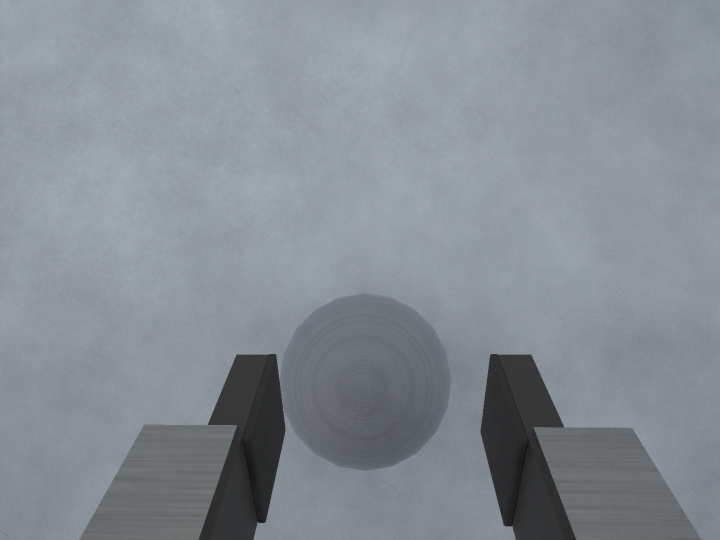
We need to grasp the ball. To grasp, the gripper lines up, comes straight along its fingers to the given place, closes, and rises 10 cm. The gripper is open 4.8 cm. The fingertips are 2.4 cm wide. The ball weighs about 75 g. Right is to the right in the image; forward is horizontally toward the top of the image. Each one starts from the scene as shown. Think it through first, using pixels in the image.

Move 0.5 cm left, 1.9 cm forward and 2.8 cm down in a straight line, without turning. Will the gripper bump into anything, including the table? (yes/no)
Path of the gripper's tip: (382, 393) to (364, 316)
Height above the table: 9.6 cm to 6.8 cm
Nothing is in the way.
Answer: no

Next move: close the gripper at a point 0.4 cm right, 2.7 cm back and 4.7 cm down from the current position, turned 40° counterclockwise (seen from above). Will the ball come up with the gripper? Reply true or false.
Open fingertips: (336, 509) and (449, 412)
Their height above the table: 4.8 cm
Way in: clear.
The fingers overlap it by 0.3 cm from their tips.
They meet a corner or a slope.
That's too steep for friction to hold.
Answer: false
